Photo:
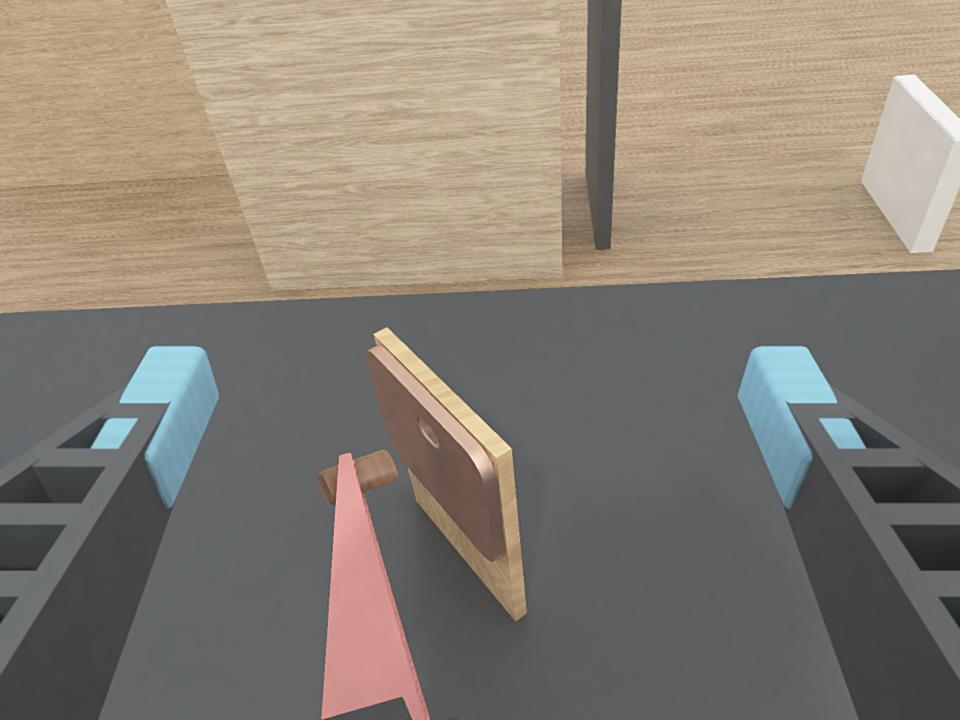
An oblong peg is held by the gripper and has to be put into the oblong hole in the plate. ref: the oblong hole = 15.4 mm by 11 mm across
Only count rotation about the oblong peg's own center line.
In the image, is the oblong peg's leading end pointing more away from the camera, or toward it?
away

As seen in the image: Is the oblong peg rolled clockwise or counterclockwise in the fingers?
clockwise
